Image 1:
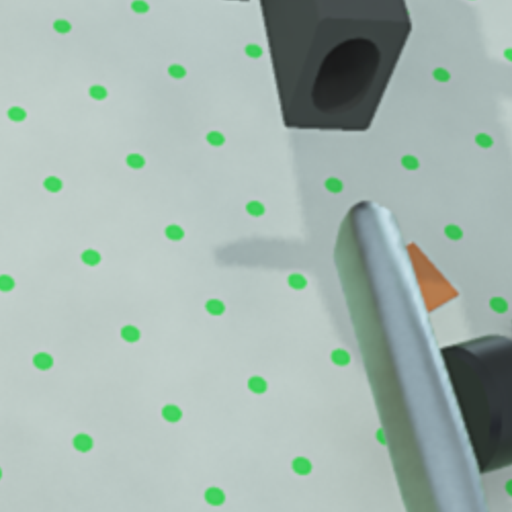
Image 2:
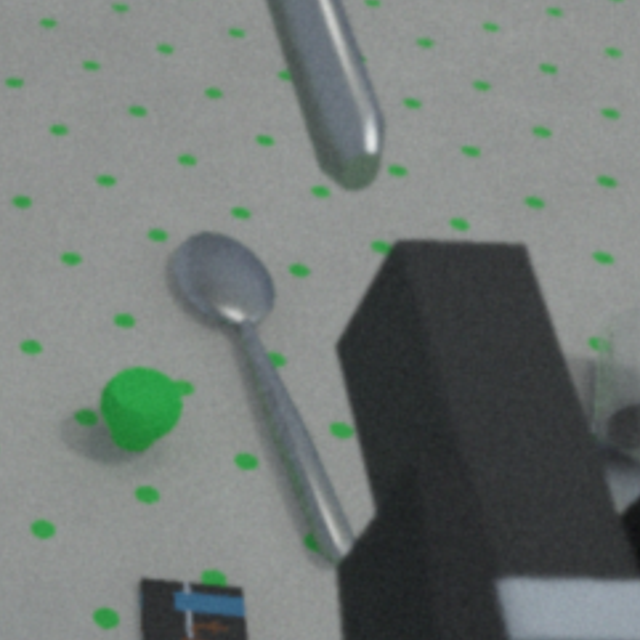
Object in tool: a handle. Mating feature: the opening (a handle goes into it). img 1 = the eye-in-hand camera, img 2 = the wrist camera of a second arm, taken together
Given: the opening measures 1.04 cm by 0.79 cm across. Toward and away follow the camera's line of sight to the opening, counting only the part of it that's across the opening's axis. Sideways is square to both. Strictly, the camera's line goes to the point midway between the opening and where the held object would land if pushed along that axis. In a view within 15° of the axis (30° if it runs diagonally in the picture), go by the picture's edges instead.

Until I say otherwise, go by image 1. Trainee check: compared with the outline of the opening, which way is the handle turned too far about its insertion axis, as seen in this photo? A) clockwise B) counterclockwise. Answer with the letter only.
A
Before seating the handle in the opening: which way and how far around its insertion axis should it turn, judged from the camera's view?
counterclockwise 11°
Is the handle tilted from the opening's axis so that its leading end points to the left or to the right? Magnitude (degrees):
left, 3°
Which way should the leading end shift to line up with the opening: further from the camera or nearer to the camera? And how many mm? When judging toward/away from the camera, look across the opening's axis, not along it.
nearer, 4 mm
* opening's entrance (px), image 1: [345, 77]
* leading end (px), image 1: [358, 218]
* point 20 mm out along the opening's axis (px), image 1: [369, 177]
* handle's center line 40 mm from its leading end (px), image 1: [432, 460]
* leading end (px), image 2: [360, 172]
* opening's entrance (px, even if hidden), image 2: [426, 299]
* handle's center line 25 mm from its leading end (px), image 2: [307, 13]
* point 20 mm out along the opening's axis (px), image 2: [382, 149]
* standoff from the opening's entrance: 22 mm
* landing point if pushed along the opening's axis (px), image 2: [404, 332]
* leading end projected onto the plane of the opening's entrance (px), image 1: [333, 109]
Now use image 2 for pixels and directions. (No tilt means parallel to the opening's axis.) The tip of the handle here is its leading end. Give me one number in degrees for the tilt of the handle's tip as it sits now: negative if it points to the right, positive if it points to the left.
-2°
